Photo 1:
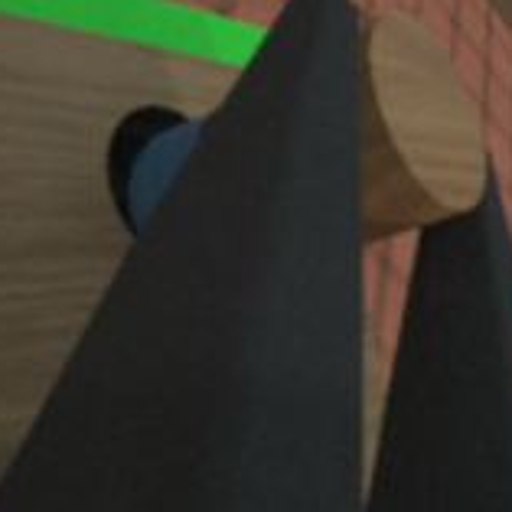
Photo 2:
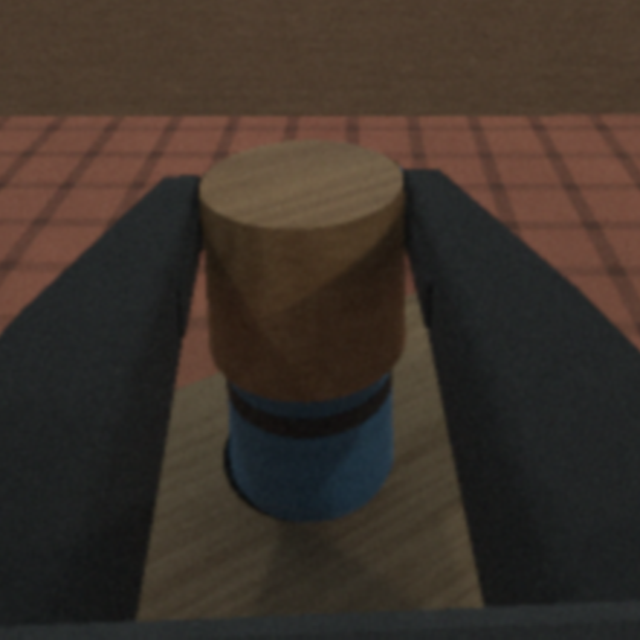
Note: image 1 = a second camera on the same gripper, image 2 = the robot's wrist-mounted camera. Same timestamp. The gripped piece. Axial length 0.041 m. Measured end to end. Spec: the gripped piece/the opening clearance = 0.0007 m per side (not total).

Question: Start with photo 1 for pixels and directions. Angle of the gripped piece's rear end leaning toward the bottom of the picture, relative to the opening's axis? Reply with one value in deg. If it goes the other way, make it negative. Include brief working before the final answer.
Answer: Tip at (189, 209)
30 mm back along its center line: (363, 137)
If it were straight, that would be at (364, 145)
The difference has a component of 7.3 px toward the top of the picture
At about 7.7 px/mm, that's 7.3 / 7.7 = 0.9 mm
Its rear end leans asin(0.9 / 30) = 2° that way, so its tip points toward the bottom of the picture
Answer: -2

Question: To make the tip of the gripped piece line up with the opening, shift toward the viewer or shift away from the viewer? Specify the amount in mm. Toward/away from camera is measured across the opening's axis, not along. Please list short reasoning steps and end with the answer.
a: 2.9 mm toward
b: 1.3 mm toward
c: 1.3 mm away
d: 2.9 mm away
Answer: Photo 1: tip at (189, 209), opening at (173, 183)
Photo 2: tip at (312, 456), opening at (305, 449)
Let g be the gap along the axis, d the offset away from photo 1's camera, and s the offset downward in photo 1
s ≈ 4.4 mm
In photo 1 it looks 0.6 mm out along the axis: 0.75 g + 0.66 d - 0.01 s = 0.6
In photo 2 it looks 1.0 mm across the axis (right is positive): 0.71 d + 0.7 s = 1.0
Solving: g = 3.4 mm, d = -2.9 mm
Answer: d
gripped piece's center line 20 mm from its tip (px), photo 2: (307, 323)
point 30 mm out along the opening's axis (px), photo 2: (299, 260)
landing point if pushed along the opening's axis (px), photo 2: (313, 478)
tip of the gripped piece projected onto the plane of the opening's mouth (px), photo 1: (171, 216)
